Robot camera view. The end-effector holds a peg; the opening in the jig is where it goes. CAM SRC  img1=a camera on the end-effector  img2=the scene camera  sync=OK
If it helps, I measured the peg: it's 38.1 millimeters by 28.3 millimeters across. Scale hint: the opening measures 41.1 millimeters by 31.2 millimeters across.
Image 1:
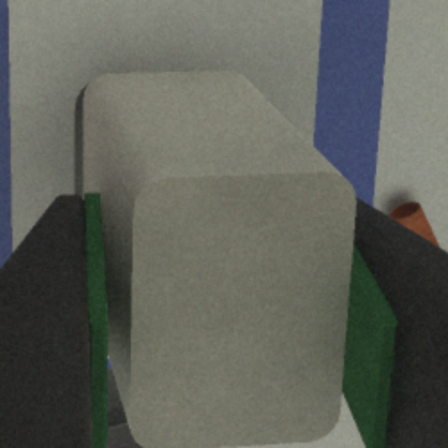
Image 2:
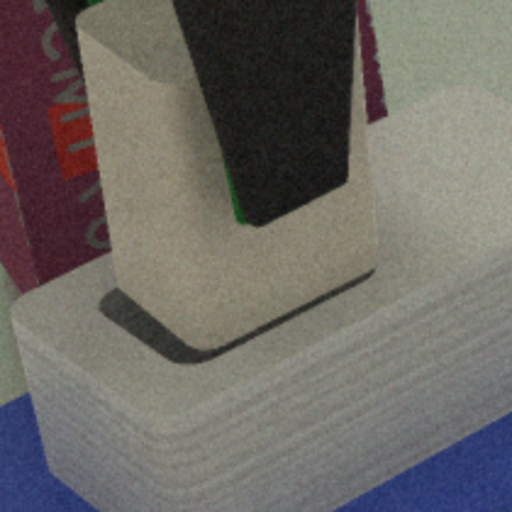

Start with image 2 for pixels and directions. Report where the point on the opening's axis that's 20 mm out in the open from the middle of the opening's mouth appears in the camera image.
(216, 182)
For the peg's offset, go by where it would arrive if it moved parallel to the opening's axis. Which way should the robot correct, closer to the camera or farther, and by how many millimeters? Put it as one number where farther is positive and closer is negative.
-1.4 mm
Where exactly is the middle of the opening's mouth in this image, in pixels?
(236, 285)
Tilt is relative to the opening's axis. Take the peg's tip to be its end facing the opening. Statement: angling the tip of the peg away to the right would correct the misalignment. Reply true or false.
true
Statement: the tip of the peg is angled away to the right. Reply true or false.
false
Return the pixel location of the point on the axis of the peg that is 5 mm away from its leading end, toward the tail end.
(244, 245)
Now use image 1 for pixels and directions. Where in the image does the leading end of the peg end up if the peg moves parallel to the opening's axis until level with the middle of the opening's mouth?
(165, 177)
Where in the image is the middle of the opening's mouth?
(165, 192)
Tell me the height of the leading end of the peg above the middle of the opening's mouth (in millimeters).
1.8 mm
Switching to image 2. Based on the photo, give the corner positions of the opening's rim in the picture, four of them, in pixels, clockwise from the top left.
(85, 302), (283, 204), (389, 268), (186, 373)
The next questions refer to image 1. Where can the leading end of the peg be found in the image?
(166, 180)
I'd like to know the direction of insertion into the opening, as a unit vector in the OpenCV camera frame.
[0.00, -0.30, 0.96]
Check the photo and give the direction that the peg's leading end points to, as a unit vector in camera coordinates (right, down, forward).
[-0.11, -0.29, 0.95]
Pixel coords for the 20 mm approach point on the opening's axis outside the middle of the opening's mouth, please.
(175, 237)
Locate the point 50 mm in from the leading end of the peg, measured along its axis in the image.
(238, 311)
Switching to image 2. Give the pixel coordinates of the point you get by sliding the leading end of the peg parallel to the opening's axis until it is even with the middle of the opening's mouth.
(249, 278)
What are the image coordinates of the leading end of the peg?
(247, 269)
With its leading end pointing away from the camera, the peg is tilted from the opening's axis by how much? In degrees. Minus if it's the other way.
5
